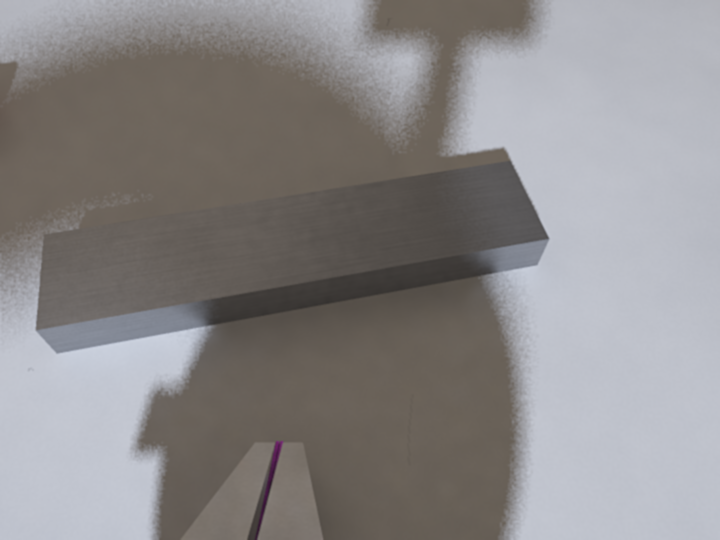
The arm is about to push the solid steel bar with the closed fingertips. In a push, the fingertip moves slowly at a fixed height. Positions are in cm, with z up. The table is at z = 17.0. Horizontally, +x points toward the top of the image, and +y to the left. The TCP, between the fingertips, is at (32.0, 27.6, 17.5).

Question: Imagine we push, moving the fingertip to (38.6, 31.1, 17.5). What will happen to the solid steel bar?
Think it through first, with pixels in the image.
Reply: The push goes from (280, 453) to (176, 229).
In the image, it goes mostly up.
The center of mass is at (299, 250).
The push's line passes left of the center of mass.
Pushing up, left of the center of mass, turns it clockwise.
Answer: It slides, and turns clockwise by about 25° (seen from above).
